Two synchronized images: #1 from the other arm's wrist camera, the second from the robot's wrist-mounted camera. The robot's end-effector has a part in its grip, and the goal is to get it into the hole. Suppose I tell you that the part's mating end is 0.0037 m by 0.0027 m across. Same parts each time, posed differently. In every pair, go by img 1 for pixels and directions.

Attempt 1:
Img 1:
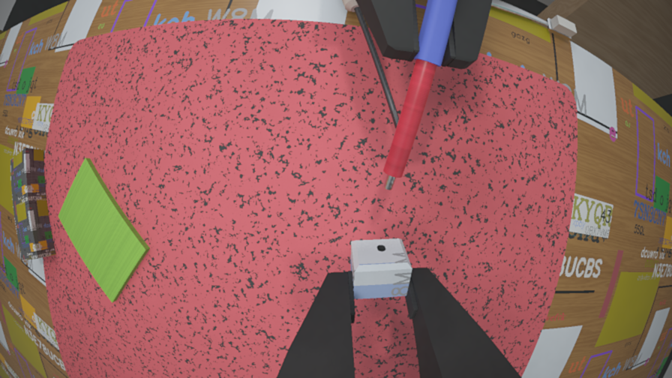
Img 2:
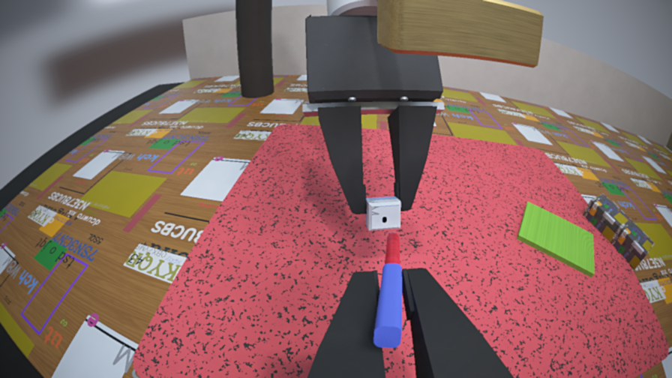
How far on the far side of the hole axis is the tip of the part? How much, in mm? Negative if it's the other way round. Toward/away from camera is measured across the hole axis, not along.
0.9
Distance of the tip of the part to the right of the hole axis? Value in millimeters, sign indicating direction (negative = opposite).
0.4
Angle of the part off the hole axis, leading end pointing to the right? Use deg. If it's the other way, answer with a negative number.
-14.2
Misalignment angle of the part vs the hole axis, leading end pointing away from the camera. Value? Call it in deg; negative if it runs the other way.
-3.8
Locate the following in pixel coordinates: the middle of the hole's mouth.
[381, 248]
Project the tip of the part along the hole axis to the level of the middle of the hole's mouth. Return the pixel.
[382, 246]

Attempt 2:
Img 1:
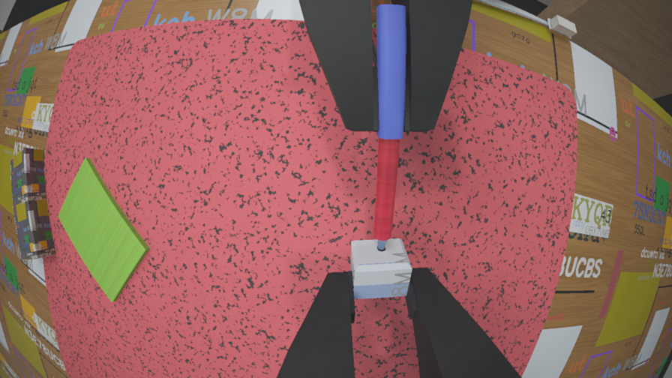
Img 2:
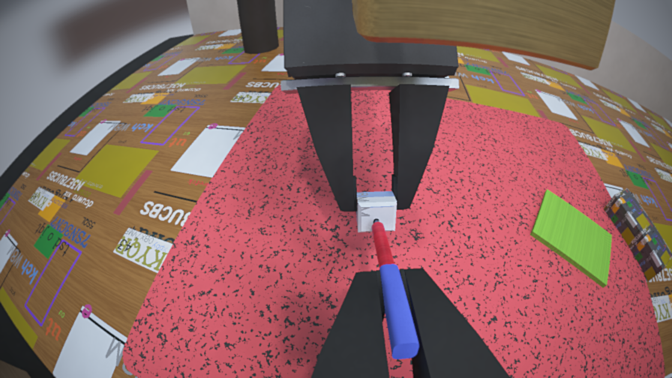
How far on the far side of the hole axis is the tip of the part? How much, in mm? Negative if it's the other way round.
0.1
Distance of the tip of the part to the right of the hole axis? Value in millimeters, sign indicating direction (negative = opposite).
-0.1
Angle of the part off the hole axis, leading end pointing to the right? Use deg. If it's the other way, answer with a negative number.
-0.1
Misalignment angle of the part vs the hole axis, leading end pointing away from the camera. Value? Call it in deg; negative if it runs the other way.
0.2
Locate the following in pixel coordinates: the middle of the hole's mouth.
[381, 248]
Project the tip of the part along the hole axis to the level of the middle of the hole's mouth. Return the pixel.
[381, 247]

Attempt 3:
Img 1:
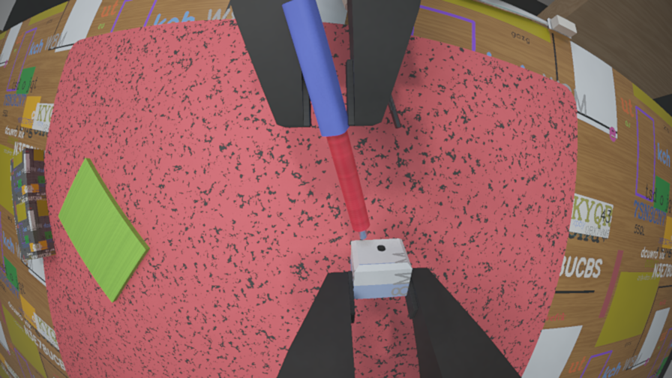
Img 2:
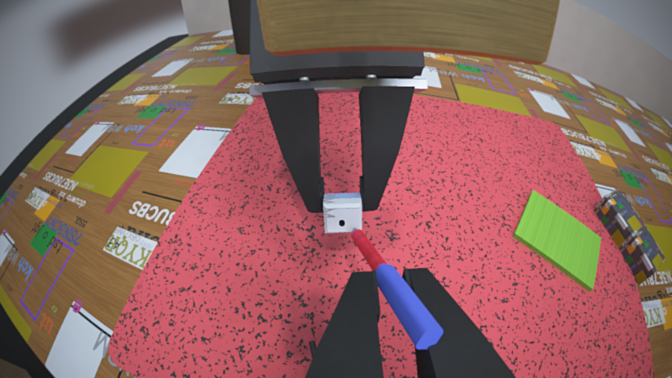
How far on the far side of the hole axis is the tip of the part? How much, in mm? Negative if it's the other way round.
1.4
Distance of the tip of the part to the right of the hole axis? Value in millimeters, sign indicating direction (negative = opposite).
-6.9
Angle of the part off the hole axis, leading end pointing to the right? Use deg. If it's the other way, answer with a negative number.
12.4
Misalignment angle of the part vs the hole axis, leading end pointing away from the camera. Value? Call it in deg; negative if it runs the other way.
7.9
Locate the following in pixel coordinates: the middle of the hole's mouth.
[381, 248]
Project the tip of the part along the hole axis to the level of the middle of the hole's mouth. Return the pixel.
[363, 244]

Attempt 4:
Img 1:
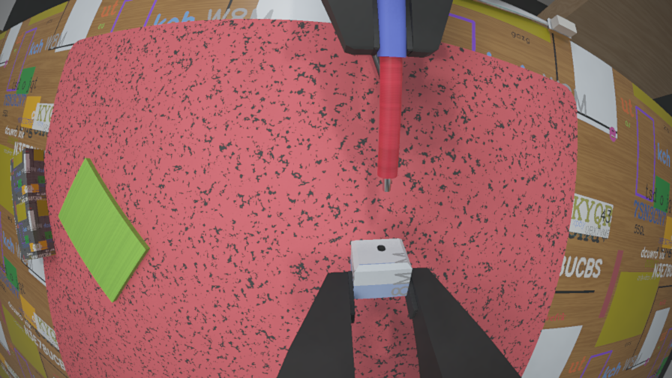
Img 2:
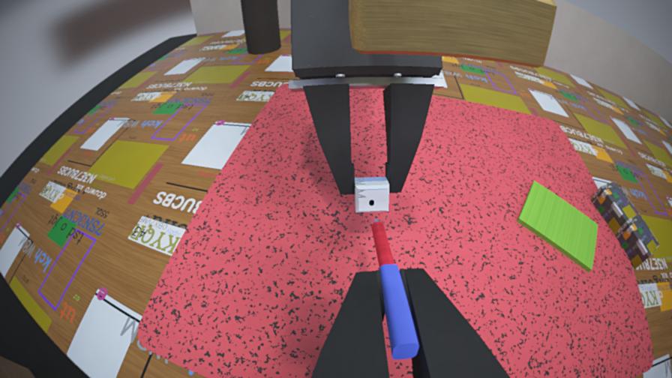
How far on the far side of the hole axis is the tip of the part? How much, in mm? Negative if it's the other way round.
0.0
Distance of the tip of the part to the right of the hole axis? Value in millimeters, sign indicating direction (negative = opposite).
0.0
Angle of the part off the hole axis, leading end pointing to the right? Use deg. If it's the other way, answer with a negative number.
0.0
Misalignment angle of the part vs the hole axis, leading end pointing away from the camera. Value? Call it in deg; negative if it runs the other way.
0.0
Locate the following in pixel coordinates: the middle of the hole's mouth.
[381, 248]
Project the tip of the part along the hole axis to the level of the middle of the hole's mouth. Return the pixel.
[381, 248]

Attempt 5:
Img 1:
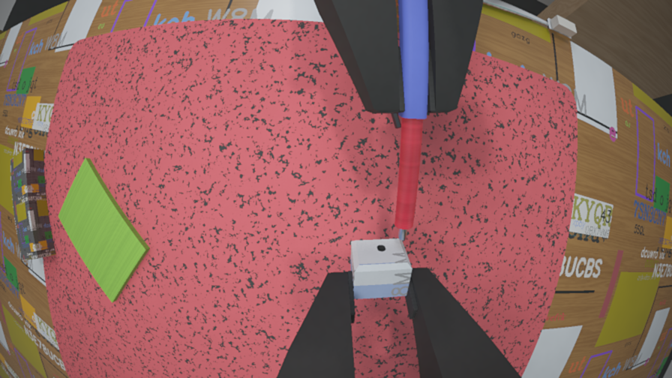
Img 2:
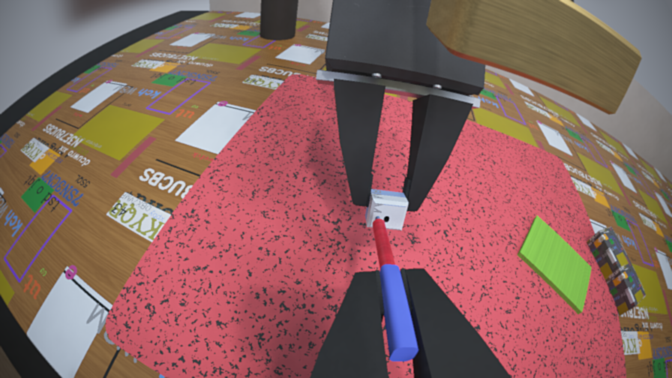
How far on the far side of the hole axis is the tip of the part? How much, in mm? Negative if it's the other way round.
-1.3
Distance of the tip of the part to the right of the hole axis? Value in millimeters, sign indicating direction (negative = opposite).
7.2
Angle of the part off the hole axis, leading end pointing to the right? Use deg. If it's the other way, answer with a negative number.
0.6
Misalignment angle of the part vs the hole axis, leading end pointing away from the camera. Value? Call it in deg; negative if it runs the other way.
-2.5
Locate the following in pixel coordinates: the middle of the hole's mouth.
[381, 248]
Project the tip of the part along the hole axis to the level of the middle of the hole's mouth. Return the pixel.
[400, 252]
